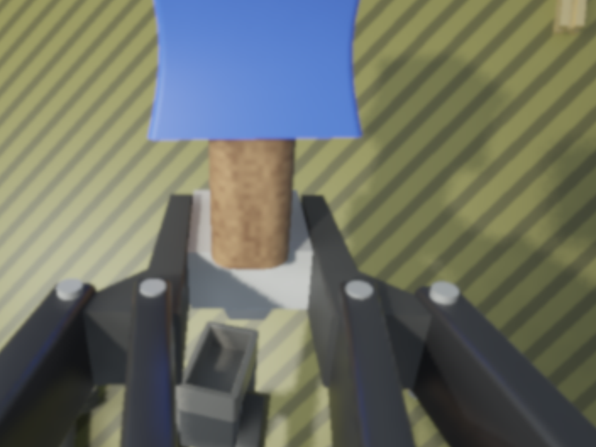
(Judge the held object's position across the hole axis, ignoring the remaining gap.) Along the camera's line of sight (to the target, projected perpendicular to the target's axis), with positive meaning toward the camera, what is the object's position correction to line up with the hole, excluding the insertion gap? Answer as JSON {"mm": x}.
{"mm": -4.2}
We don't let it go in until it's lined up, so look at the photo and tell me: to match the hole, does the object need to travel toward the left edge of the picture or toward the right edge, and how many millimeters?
Toward the left edge, 6.4 mm
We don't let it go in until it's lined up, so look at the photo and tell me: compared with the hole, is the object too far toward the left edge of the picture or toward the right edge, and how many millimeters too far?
Toward the right edge, 6.4 mm
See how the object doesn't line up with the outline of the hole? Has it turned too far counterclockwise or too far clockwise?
counterclockwise
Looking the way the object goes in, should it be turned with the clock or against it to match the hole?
With it
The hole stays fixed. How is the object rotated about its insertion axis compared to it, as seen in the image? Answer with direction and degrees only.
counterclockwise 15 degrees
